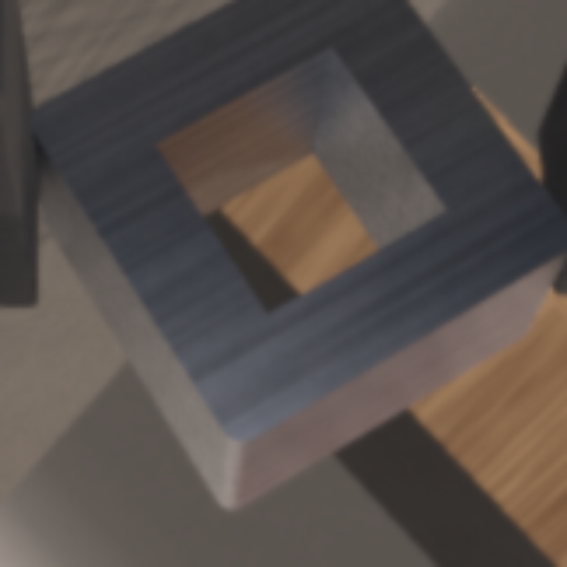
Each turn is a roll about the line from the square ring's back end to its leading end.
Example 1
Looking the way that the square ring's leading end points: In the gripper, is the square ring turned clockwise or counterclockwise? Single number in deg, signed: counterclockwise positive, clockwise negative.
+29.9
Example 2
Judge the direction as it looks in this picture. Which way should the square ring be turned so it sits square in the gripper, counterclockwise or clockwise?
Clockwise
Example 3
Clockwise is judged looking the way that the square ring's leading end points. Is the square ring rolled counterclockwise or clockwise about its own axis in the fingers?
Counterclockwise
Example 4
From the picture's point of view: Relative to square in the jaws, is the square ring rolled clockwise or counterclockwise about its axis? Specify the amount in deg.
Counterclockwise, 29.9°
